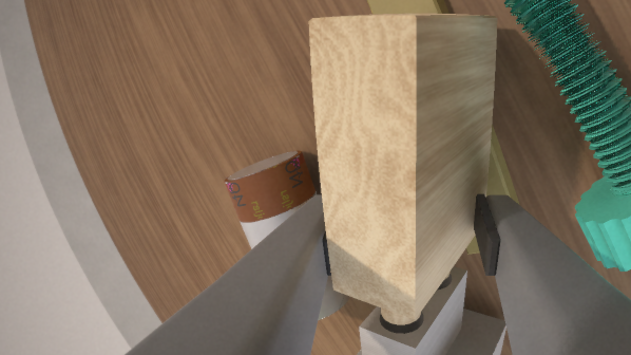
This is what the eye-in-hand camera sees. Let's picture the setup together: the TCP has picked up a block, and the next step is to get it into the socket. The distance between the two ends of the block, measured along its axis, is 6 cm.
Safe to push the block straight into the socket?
Yes. It's lined up and straight, so slide it straight in.

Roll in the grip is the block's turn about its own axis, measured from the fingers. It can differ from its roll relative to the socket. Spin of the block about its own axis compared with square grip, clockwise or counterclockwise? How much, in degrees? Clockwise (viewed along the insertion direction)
clockwise, 27°

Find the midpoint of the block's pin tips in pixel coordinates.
[417, 292]

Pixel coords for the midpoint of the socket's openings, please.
[417, 296]

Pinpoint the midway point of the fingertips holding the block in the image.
[411, 209]

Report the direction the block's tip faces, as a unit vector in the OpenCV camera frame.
[0.00, 0.90, 0.45]

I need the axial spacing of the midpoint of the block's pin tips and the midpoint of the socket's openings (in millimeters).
1.5 mm

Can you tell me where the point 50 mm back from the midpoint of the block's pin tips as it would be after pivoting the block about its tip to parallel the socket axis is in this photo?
[421, 67]

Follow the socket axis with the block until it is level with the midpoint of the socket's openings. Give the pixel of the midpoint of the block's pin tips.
[417, 296]
